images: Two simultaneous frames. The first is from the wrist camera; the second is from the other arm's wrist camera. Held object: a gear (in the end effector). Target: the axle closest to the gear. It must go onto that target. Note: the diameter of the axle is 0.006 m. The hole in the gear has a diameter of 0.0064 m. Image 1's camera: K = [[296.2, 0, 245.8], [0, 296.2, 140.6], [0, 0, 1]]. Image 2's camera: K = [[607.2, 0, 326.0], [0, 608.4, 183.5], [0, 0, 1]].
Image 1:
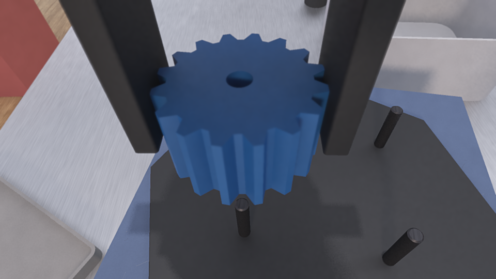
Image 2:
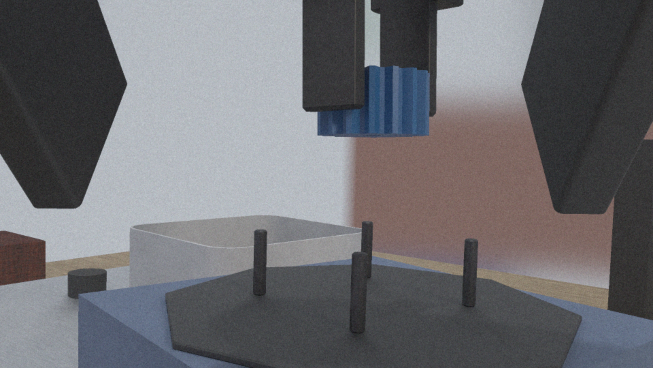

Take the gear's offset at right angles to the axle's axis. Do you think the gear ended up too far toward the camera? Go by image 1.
Yes
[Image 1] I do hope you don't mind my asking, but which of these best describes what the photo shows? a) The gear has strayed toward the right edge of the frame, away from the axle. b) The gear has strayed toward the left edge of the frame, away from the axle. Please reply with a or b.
a
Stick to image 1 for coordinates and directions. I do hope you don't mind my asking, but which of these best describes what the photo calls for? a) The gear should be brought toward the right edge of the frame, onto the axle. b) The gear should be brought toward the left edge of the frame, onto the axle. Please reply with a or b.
b
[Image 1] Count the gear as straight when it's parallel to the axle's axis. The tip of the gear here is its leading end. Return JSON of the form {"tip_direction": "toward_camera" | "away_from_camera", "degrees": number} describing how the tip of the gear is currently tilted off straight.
{"tip_direction": "toward_camera", "degrees": 2}
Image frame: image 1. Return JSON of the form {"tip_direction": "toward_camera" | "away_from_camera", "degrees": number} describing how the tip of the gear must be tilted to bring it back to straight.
{"tip_direction": "away_from_camera", "degrees": 2}
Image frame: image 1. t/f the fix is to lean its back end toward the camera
true
